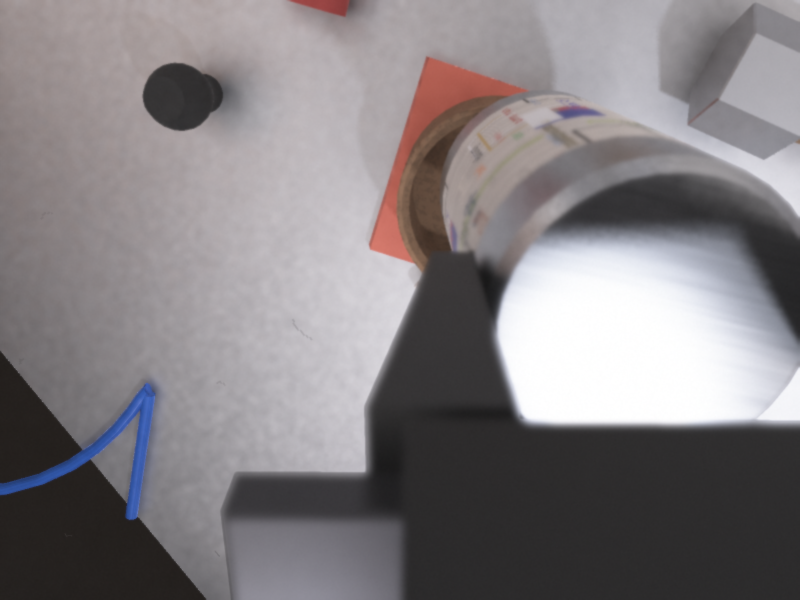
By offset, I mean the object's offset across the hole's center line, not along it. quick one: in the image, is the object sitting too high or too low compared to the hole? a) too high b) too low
a
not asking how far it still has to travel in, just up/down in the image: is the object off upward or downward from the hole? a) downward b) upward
b
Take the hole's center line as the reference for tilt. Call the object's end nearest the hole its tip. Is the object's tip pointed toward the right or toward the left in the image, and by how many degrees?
Toward the left, 5°
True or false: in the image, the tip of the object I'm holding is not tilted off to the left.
False
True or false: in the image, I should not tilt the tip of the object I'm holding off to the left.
True
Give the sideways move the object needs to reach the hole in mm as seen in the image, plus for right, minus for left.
-8.1 mm
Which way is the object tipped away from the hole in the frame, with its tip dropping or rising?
rising
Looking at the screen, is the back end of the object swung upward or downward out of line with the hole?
downward
